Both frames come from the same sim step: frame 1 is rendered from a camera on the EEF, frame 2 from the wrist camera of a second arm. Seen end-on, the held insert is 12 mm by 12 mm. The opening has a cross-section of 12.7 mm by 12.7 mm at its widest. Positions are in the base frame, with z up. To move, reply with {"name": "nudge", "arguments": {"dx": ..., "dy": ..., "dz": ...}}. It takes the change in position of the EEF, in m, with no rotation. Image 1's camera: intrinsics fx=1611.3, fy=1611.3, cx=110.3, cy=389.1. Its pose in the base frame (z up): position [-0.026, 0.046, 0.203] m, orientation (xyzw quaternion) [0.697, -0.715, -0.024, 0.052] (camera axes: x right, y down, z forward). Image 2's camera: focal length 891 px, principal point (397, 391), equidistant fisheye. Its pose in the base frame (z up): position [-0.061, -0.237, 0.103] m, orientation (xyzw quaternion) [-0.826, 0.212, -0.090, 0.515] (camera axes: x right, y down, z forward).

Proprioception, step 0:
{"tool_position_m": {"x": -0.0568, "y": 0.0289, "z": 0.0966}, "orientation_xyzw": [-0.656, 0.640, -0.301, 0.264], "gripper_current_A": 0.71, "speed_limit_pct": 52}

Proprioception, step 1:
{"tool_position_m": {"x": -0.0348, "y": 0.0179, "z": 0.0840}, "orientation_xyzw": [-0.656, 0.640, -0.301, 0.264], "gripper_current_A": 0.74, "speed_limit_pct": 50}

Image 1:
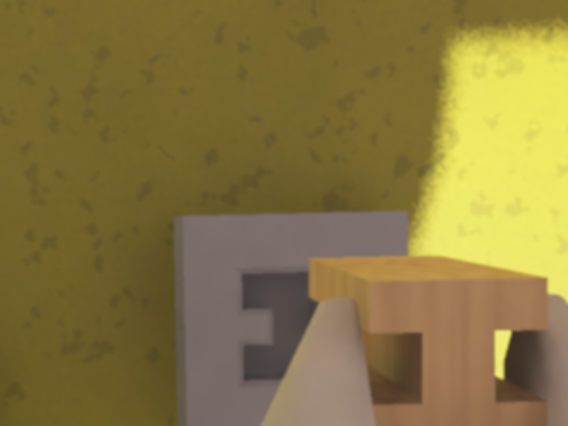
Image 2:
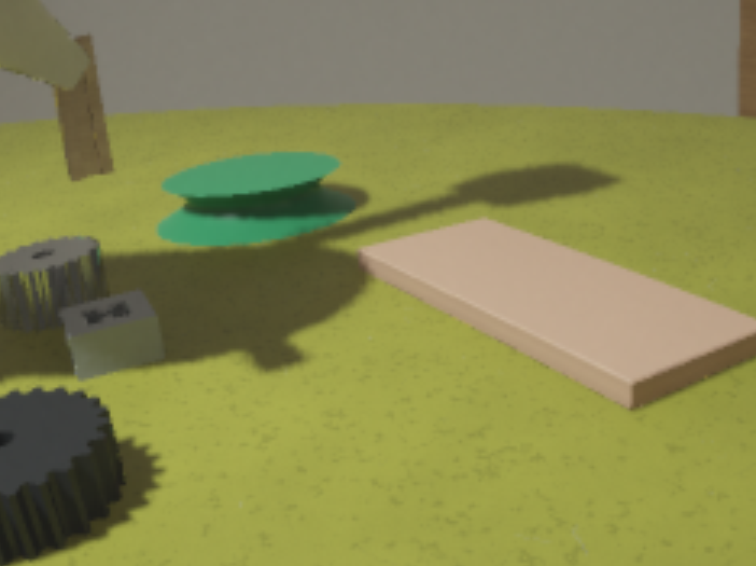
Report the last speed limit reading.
50%

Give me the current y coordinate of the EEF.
0.0179 m

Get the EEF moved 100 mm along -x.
{"name": "nudge", "arguments": {"dx": -0.1000, "dy": 0.0000, "dz": 0.0000}}
